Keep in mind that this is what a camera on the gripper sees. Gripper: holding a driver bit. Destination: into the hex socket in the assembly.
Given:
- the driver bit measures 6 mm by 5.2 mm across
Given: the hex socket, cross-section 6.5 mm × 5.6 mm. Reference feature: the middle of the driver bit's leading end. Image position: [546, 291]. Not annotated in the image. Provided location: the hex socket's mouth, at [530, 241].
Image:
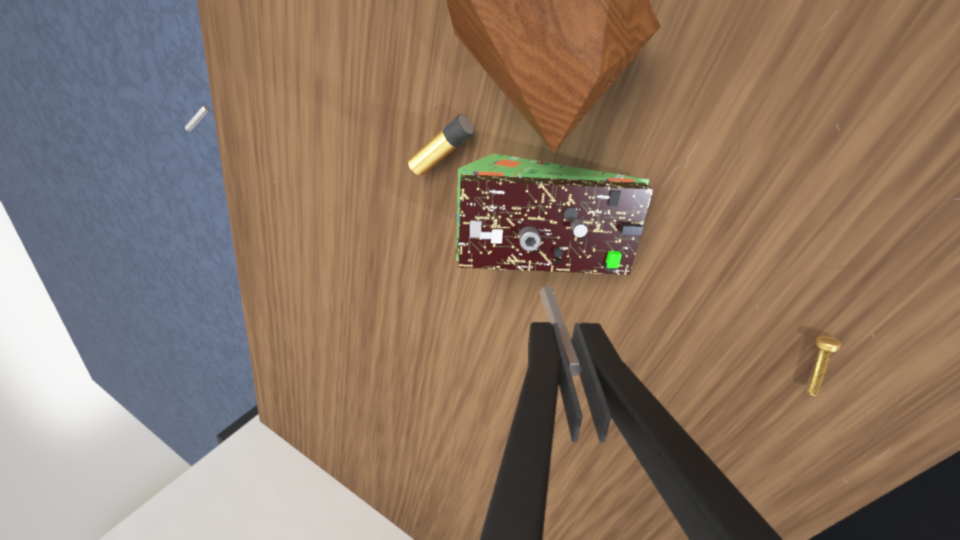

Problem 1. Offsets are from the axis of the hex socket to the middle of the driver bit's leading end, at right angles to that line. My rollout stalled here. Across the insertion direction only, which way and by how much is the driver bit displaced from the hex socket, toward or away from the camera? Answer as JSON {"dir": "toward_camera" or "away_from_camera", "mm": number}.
{"dir": "toward_camera", "mm": 3.1}

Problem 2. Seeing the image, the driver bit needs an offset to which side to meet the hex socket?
The left

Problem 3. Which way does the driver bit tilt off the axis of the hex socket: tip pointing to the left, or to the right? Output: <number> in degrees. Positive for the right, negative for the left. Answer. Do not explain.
-2.3
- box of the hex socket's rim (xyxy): [524, 237, 536, 246]
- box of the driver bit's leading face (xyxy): [539, 286, 553, 296]
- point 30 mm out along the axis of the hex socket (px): [537, 269]
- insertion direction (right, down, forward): [0.00, -0.49, 0.87]
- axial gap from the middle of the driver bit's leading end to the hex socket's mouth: 54.0 mm
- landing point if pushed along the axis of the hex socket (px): [531, 236]
